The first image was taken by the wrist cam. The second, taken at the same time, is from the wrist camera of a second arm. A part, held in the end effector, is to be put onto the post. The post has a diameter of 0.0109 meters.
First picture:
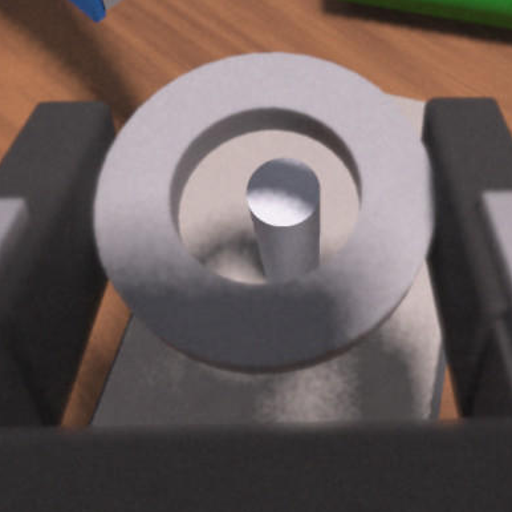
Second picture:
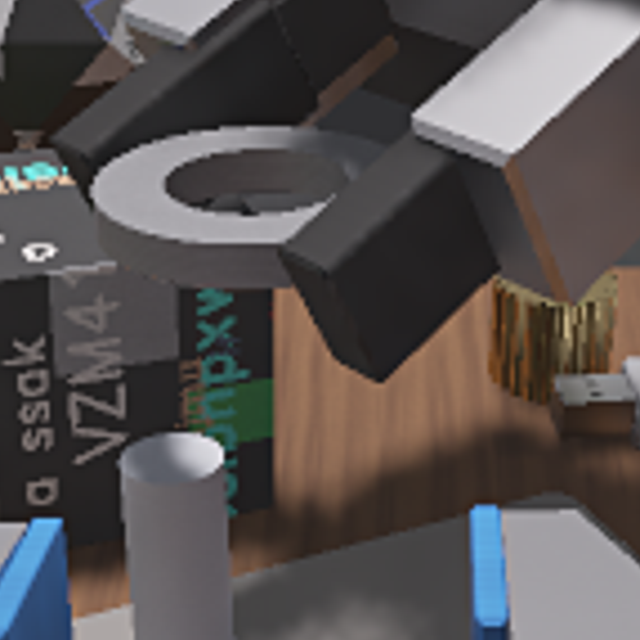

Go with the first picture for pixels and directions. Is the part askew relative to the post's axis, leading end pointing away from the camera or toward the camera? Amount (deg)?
1° toward
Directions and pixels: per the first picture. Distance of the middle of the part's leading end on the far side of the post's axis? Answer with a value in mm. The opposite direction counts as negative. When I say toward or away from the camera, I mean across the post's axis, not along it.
-12.0
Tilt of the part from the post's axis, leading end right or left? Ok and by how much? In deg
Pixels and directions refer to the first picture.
0°
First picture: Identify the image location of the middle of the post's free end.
(283, 191)
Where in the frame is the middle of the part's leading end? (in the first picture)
(269, 208)
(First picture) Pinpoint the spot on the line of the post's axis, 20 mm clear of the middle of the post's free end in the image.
(275, 123)
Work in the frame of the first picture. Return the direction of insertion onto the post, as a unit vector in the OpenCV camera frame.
[-0.01, 0.47, 0.88]
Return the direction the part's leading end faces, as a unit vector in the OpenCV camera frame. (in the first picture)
[-0.01, 0.48, 0.88]
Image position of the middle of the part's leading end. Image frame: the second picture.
(258, 224)
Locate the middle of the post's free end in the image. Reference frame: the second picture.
(171, 458)
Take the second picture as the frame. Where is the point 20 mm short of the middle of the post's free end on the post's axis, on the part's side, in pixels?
(159, 283)
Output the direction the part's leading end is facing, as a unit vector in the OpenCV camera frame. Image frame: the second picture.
[-0.02, 0.90, 0.43]
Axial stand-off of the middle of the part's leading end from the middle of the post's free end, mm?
23.2 mm
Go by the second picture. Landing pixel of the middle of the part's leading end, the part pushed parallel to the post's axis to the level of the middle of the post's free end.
(267, 422)
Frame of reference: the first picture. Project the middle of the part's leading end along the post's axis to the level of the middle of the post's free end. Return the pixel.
(280, 272)
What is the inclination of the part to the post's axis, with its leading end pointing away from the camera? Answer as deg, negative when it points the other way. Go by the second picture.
1
